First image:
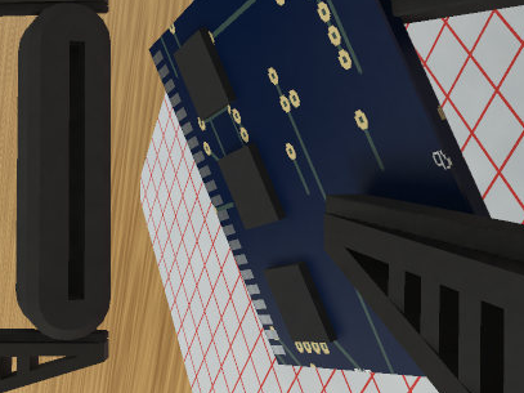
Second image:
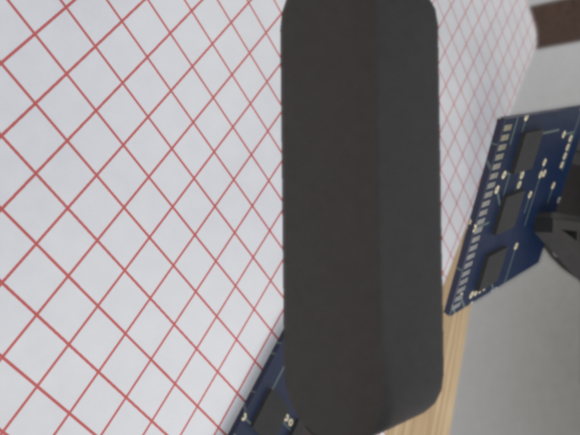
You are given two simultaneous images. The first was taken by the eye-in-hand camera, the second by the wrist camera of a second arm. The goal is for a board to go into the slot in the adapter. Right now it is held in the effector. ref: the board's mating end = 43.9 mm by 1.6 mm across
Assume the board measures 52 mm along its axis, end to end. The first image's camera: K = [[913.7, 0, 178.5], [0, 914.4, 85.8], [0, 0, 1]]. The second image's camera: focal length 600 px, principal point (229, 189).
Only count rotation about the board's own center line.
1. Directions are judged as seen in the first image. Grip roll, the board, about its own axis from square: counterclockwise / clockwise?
counterclockwise

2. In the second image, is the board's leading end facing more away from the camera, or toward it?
toward

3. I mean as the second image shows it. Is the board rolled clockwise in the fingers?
yes

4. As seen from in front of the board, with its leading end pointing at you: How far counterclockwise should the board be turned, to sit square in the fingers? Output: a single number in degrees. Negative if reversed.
20
